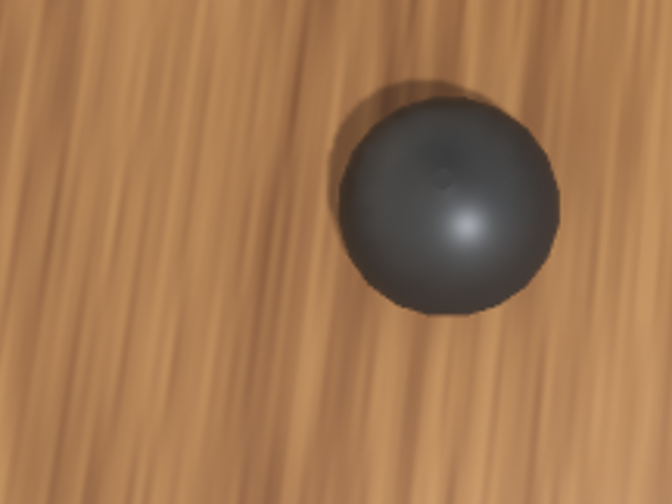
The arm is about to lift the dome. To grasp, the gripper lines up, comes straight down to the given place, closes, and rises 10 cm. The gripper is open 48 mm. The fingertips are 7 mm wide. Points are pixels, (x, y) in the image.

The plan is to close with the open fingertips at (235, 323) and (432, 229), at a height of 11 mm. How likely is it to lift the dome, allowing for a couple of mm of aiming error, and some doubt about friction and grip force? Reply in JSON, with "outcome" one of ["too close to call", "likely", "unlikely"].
{"outcome": "unlikely"}
